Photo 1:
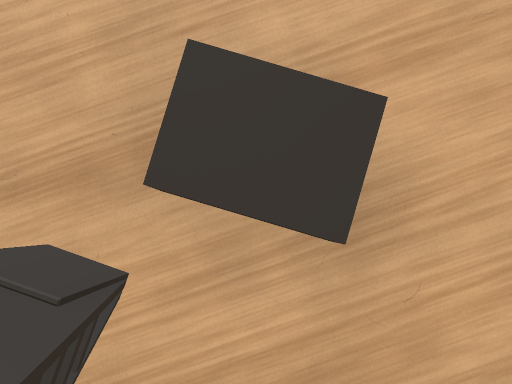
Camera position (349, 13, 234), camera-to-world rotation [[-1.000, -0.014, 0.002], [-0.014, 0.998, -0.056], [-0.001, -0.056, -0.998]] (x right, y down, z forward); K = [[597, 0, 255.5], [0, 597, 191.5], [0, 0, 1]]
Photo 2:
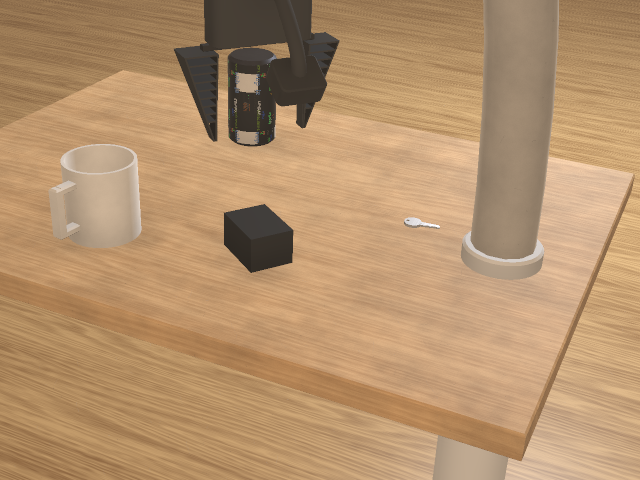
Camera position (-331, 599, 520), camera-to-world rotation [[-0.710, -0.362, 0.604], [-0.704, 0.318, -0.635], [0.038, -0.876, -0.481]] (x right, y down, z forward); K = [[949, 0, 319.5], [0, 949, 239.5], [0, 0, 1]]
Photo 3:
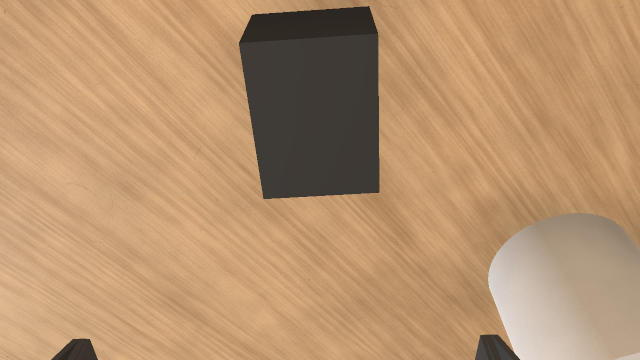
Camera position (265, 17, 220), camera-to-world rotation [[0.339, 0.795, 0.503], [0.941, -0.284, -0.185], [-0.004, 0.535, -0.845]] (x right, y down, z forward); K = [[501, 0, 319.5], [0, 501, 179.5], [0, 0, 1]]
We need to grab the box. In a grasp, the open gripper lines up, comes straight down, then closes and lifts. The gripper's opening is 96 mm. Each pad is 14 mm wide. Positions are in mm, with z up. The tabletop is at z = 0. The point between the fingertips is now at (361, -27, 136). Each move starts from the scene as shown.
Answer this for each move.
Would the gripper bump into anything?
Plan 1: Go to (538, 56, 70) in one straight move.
Yes
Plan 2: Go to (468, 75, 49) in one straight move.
Yes
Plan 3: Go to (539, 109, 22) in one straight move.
Yes
